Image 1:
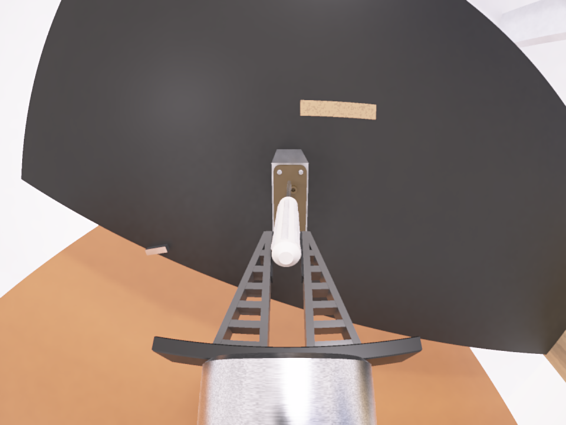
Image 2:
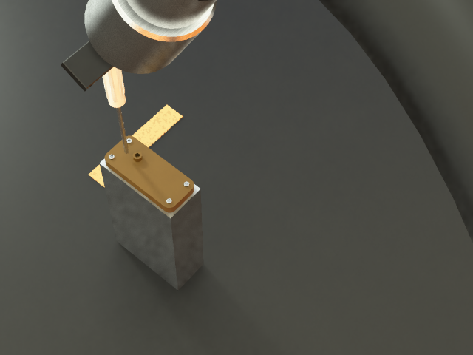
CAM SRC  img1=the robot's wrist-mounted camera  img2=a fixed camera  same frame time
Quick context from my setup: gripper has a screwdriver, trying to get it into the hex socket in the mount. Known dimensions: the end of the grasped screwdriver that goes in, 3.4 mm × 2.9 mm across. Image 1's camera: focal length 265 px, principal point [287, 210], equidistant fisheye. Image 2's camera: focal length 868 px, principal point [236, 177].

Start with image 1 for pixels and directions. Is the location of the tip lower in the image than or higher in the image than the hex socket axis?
higher
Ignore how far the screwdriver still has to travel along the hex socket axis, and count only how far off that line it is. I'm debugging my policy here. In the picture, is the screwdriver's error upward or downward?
Upward
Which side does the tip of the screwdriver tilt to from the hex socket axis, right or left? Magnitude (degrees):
right, 1.0 deg
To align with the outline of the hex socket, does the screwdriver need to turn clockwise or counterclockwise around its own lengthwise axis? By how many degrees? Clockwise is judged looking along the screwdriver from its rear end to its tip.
Hard to tell from this view: somewhere between 21.0 deg clockwise and 36.0 deg counterclockwise. A closer look or another angle would help.
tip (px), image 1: [289, 182]
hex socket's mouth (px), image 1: [293, 190]
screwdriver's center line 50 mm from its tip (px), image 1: [288, 198]
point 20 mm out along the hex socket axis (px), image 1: [293, 196]
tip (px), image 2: [126, 152]
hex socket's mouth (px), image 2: [137, 155]
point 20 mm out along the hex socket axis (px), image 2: [135, 140]
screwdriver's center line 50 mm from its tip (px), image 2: [119, 114]
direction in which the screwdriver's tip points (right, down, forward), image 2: [-0.01, 0.50, 0.86]
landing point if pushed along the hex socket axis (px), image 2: [126, 152]
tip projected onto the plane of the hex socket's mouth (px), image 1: [289, 181]
